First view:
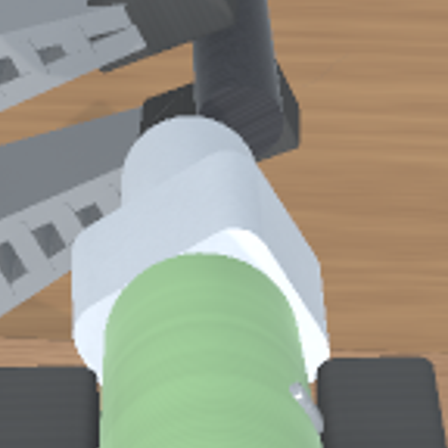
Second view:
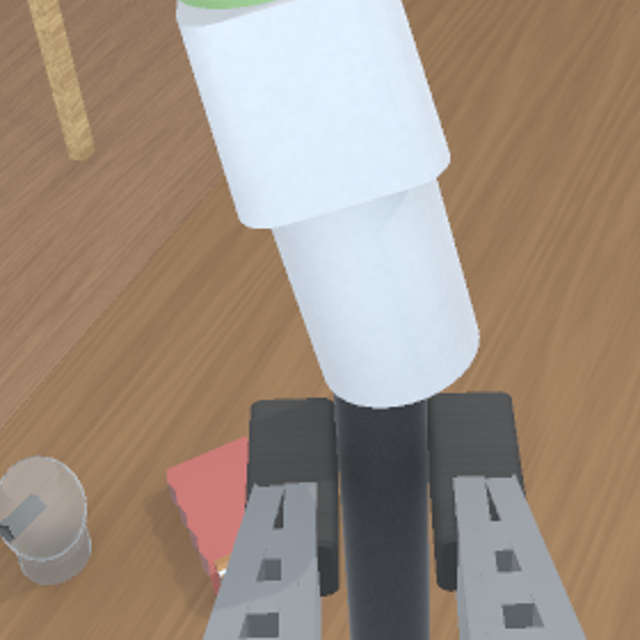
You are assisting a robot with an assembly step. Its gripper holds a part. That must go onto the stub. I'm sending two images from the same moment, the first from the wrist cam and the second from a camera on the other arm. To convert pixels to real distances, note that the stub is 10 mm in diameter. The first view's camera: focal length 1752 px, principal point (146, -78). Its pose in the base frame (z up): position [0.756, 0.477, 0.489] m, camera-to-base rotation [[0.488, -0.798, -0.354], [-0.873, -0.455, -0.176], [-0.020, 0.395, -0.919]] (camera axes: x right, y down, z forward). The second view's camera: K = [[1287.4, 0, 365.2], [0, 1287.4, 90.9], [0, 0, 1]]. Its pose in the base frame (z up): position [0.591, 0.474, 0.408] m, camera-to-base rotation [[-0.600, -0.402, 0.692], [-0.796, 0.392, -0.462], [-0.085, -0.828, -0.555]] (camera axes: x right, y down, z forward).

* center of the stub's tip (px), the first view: (240, 123)
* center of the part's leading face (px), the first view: (189, 180)
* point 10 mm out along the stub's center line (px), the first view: (245, 172)
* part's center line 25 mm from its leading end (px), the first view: (196, 268)
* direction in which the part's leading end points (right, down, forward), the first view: [0.00, -0.21, 0.98]
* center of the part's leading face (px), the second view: (401, 352)
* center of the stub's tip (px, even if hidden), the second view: (377, 329)
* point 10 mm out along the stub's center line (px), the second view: (375, 254)
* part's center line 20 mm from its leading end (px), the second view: (347, 181)
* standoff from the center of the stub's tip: 4.0 mm
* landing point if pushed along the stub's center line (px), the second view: (401, 382)
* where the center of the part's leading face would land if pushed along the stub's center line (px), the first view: (188, 160)

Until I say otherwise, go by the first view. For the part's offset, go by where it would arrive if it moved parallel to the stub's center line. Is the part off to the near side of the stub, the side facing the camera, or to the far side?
far

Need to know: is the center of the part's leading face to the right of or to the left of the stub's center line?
left

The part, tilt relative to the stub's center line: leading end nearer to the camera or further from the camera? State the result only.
further

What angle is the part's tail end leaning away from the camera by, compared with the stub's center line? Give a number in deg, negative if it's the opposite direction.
-14

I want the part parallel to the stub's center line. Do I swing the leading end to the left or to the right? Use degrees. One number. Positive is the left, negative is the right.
-1
